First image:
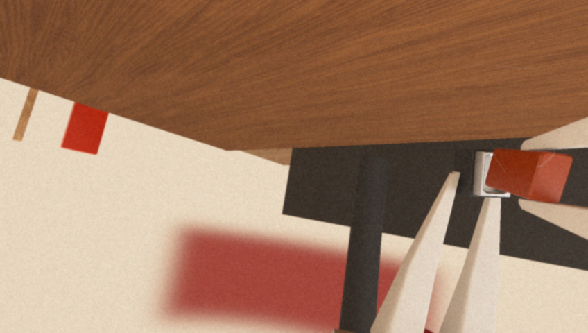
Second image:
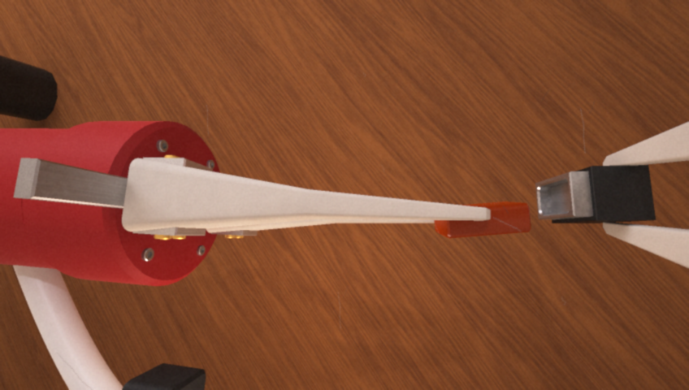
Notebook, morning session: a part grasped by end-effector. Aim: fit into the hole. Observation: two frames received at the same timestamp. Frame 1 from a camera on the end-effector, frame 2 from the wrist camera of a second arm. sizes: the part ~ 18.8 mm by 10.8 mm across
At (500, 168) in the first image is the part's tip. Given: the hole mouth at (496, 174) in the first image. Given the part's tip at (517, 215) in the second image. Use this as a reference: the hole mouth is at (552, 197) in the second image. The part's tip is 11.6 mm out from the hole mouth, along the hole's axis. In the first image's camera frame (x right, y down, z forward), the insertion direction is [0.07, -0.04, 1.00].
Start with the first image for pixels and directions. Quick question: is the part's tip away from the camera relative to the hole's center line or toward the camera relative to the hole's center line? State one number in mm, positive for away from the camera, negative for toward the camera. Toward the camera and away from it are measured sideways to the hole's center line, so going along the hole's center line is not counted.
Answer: -7

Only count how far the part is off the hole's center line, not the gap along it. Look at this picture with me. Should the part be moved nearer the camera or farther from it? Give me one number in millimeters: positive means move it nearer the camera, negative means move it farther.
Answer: -7 mm

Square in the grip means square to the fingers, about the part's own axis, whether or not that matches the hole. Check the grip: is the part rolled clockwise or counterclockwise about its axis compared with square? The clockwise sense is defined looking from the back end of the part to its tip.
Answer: clockwise

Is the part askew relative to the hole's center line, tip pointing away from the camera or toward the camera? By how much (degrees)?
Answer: away, 4°

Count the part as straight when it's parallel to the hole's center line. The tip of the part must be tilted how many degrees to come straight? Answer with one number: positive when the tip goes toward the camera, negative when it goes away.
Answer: +4°

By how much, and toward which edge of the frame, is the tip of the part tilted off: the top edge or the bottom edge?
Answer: 4° toward the top edge

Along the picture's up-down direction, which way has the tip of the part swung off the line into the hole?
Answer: Upward

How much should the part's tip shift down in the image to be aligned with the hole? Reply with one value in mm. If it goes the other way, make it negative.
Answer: 3

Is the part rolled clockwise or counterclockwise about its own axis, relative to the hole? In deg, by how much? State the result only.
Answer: clockwise, 8°

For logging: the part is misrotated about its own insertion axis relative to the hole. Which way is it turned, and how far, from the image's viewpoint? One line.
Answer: clockwise 8 degrees
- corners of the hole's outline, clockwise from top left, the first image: (486, 155), (509, 156), (507, 193), (483, 192)
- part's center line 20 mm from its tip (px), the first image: (531, 174)
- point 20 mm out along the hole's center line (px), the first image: (528, 177)
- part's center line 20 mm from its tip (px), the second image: (465, 219)
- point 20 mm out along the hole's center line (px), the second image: (497, 198)
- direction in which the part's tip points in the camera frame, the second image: [1.00, -0.08, -0.03]
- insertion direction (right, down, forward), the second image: [0.99, -0.01, -0.10]
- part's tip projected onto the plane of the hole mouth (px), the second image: (548, 215)
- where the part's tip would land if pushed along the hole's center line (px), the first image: (484, 167)
